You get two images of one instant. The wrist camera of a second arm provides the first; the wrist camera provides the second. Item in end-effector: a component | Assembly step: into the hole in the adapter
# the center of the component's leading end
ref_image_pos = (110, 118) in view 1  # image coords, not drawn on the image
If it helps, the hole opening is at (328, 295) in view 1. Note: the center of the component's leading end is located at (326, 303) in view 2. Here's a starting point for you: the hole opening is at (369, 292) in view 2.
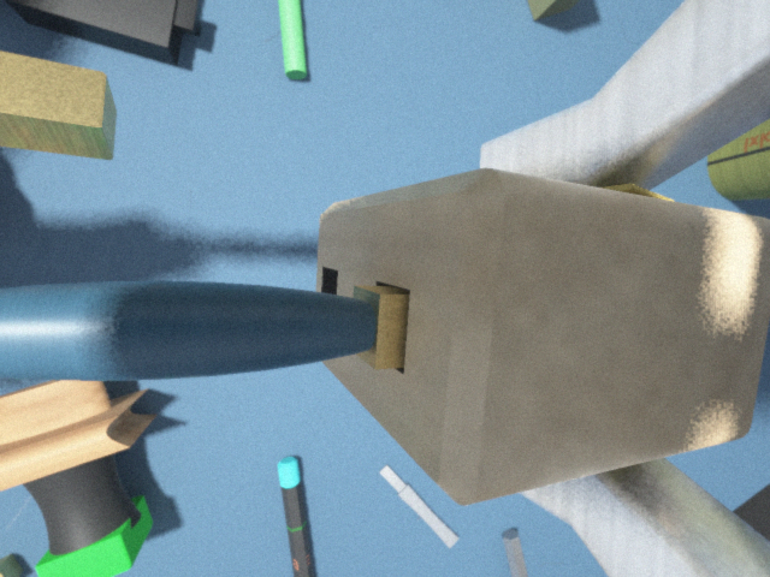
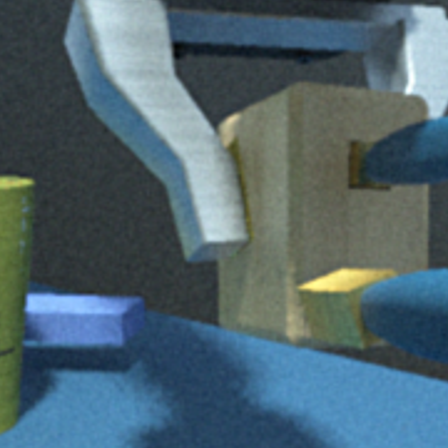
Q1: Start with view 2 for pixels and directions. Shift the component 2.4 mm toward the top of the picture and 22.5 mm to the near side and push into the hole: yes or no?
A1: No. That move goes the wrong way. Twist the component 20° clockwise, as seen from its tail end. Move the component 2.4 mm toward the top of the picture and 22.5 mm to the far side. Then slide it straight in.
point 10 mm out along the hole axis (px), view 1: (266, 294)
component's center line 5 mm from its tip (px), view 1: (62, 111)
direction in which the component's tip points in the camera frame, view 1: [0.91, 0.02, 0.42]
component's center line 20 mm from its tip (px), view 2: (392, 310)
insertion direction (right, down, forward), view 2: [-0.43, -0.06, 0.90]
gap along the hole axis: 30.6 mm
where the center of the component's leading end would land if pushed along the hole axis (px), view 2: (257, 296)
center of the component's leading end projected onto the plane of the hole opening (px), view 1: (335, 155)
